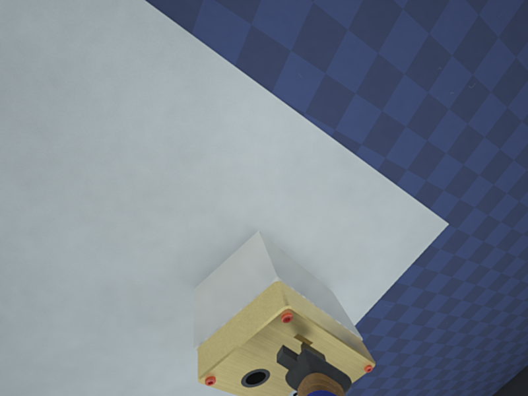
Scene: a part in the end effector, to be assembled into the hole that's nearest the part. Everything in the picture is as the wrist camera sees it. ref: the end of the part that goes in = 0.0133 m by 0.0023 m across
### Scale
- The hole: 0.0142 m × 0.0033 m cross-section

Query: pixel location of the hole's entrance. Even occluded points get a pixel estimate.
[303, 340]
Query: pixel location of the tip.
[312, 349]
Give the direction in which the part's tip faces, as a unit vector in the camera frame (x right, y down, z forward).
[0.07, -0.06, 1.00]
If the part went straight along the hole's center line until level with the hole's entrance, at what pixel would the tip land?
[309, 342]
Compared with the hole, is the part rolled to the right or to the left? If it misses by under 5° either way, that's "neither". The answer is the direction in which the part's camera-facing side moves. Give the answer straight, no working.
Left
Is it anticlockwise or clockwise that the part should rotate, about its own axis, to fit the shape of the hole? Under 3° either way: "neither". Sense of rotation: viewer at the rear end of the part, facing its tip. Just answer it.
Clockwise
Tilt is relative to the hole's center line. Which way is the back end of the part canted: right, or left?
It's canted left.
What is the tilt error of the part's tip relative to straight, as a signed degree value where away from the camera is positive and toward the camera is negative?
+27°
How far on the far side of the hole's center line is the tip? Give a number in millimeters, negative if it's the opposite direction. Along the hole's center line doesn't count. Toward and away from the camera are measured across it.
4
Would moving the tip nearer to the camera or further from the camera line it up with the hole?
Nearer
